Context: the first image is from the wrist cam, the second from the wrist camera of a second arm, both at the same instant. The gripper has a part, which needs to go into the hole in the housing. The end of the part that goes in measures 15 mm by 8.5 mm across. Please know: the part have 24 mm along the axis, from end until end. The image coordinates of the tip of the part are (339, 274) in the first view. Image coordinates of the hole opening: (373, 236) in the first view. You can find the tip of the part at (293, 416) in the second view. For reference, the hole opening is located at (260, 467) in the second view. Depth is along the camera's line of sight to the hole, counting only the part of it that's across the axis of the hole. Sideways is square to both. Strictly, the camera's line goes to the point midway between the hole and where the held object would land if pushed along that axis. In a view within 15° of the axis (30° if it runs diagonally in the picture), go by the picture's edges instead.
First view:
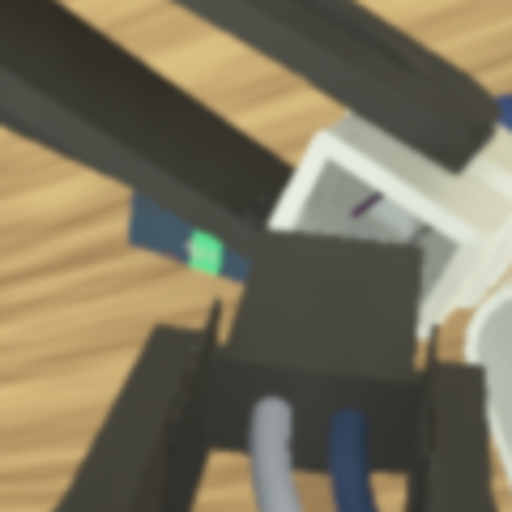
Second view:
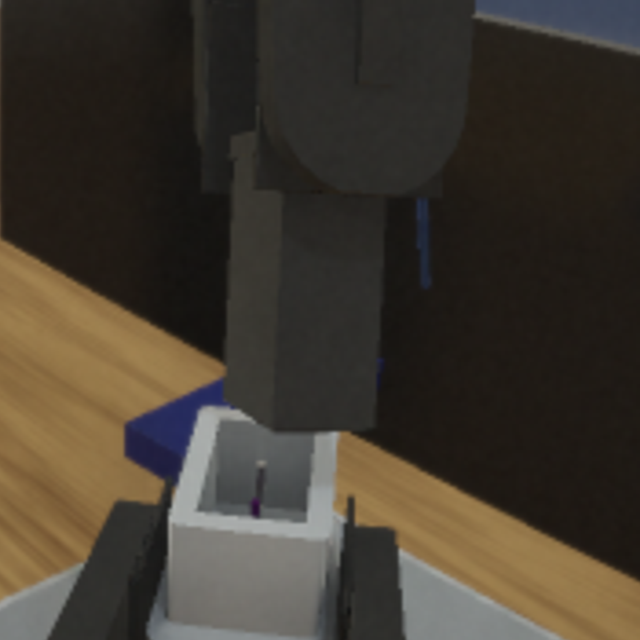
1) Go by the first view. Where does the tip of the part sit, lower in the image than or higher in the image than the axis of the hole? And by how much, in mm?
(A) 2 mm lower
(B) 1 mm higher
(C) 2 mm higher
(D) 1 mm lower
D
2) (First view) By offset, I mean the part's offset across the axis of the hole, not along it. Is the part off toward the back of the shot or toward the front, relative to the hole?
Toward the back
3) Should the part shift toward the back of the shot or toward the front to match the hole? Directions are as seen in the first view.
Toward the front
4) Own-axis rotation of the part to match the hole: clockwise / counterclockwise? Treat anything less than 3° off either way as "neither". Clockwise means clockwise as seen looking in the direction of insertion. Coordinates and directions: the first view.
Clockwise
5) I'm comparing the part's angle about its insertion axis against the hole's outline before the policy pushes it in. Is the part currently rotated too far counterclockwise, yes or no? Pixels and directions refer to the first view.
Yes.
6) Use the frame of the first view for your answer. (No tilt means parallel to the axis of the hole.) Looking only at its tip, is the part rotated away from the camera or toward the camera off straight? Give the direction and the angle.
Away from the camera, 9°
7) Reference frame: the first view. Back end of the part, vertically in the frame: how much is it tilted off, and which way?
18°, down
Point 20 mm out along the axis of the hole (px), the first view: (279, 310)
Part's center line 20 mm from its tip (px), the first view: (316, 391)
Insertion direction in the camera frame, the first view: [0.48, -0.12, 0.87]
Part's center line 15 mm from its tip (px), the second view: (302, 239)
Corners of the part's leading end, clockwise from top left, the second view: (222, 401), (312, 401), (373, 432), (271, 434)
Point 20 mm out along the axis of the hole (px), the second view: (276, 253)
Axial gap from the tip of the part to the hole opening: 5 mm
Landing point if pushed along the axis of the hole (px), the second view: (288, 469)
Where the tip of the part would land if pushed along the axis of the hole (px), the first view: (362, 256)
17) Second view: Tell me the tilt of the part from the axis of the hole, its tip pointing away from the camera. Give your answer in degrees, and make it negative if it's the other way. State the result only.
-20
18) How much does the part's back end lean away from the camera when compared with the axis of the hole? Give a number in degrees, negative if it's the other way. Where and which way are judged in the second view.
20
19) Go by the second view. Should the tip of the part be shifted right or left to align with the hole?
Left
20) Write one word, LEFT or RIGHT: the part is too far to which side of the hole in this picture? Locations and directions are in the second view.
RIGHT
